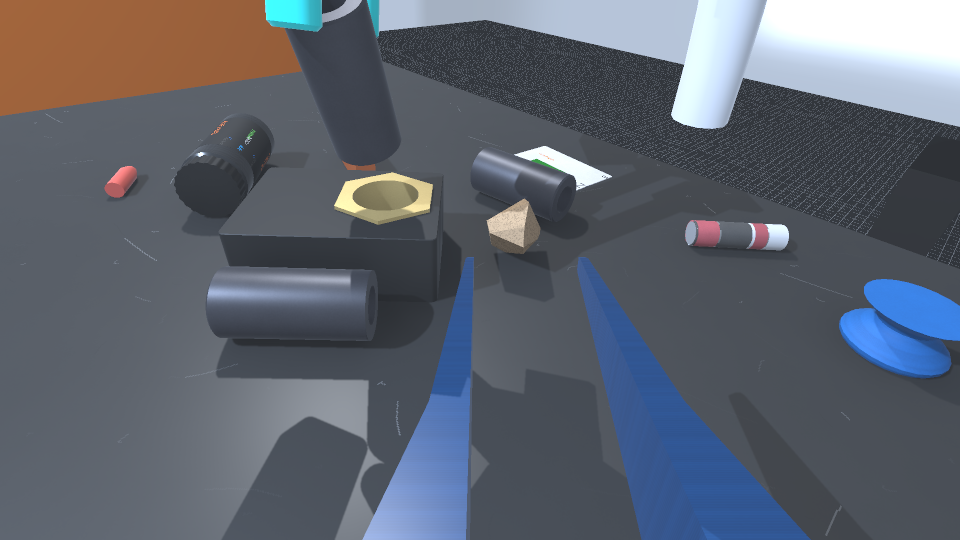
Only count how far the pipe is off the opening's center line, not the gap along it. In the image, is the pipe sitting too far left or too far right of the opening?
Left
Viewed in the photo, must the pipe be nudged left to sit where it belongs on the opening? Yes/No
No
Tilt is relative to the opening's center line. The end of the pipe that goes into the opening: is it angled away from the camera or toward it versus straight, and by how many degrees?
Away from the camera, 18°
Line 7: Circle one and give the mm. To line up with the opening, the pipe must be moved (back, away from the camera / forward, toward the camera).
Back, away from the camera, 6.3 mm
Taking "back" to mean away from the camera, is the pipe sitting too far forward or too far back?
too far forward
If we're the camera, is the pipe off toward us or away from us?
toward us
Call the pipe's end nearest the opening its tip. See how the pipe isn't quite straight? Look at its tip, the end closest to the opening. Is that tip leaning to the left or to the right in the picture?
Right
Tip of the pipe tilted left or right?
Right
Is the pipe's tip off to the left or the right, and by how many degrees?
The right, 10°
